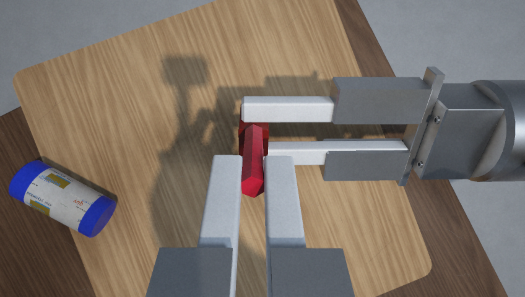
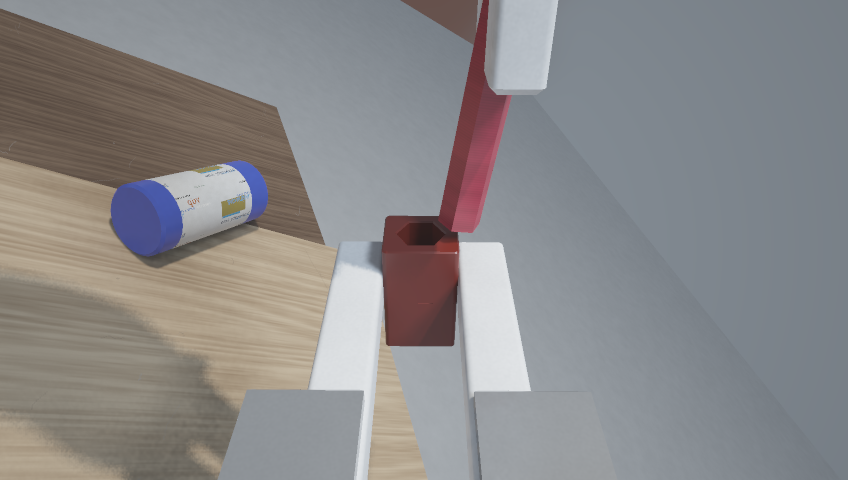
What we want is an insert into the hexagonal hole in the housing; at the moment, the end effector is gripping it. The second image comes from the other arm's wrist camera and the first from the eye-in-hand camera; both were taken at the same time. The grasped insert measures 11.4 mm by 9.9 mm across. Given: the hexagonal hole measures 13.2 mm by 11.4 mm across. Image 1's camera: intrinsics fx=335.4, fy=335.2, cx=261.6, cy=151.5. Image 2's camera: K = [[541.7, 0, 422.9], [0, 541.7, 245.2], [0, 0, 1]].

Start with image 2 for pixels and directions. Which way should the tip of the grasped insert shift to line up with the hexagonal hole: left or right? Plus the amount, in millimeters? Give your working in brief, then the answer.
Leading end at (458, 222), hexagonal hole at (420, 232)
Gap along the axis ≈ 3.8 mm
Pushed straight in, it lands at (458, 233)
Its miss has a component of 37.3 px right
Scale that way ≈ 3.67 px/mm
Offset = 37.3 / 3.67 = 10.2 mm
Answer: left, 10.2 mm

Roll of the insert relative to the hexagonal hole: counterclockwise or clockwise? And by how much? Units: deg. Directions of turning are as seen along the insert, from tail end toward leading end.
counterclockwise, 7°

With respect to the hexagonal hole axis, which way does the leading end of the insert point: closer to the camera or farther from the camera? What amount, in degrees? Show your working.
Leading end at (458, 222)
30 mm back along its center line: (483, 115)
If it were straight, that would be at (464, 114)
The difference has a component of 0.5 px farther from the camera
At about 1.57 px/mm, that's 0.5 / 1.57 = 0.3 mm
Its tail end leans asin(0.3 / 30) = 1° that way, so its leading end points closer to the camera
Answer: closer, 1°

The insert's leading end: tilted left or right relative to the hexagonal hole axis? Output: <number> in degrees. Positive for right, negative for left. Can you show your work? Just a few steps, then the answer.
Leading end at (458, 222)
30 mm back along its center line: (483, 115)
If it were straight, that would be at (464, 114)
The difference has a component of 18.8 px right
At about 4.23 px/mm, that's 18.8 / 4.23 = 4.4 mm
Its tail end leans asin(4.4 / 30) = 8° that way, so its leading end points left
Answer: -8

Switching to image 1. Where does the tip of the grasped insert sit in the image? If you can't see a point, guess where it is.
(254, 133)

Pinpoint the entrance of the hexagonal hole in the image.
(253, 143)

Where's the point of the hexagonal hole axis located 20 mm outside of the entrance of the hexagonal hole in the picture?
(253, 163)

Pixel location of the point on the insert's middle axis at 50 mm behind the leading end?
(252, 176)

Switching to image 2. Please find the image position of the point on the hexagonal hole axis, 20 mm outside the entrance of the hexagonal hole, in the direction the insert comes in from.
(421, 166)

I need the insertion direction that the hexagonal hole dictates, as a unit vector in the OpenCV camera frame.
[-0.01, 0.82, 0.57]

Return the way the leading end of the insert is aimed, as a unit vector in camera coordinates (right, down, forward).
[-0.16, 0.82, 0.56]

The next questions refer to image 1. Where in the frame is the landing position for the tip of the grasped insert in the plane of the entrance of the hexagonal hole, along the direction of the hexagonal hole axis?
(254, 129)
